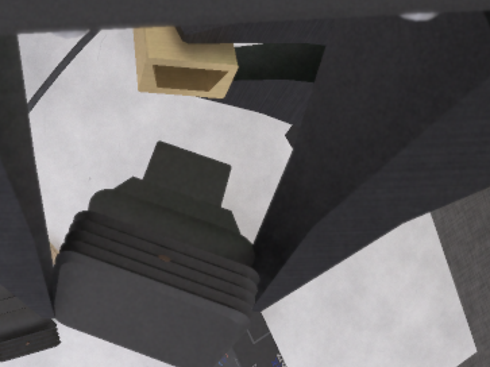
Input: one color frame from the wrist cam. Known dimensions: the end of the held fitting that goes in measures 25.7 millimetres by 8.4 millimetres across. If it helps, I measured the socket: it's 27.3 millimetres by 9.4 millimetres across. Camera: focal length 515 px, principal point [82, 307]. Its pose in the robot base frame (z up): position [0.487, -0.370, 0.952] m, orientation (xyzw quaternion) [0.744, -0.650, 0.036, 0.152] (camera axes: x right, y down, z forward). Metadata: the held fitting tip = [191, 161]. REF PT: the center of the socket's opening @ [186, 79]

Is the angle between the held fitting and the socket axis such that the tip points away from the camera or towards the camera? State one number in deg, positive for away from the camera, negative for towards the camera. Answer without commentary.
+11.9
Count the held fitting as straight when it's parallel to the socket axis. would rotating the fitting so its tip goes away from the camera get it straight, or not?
no
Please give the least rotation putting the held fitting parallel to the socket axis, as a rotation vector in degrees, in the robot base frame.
[12, 0, 17]
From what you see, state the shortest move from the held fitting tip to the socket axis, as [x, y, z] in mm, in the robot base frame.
[2.9, 0.6, 4.3]
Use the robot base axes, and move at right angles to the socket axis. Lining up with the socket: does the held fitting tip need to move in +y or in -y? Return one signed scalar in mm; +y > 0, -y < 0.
+1
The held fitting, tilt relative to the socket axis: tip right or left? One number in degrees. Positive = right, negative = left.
+17.3
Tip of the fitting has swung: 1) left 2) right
2
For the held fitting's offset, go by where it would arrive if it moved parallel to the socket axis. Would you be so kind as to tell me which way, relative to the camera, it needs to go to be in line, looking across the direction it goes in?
Toward the camera
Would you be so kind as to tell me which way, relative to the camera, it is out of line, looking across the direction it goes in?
Away from the camera
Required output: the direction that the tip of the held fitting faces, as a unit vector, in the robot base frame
[0.77, -0.36, -0.53]
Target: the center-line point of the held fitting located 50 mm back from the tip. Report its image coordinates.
[152, 277]
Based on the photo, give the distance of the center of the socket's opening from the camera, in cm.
20.2 cm
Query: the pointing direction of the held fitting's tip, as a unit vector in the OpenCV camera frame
[0.33, -0.81, 0.49]
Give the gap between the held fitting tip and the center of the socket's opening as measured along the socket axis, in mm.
32 mm
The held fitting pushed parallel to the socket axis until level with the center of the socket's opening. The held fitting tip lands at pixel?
[181, 90]
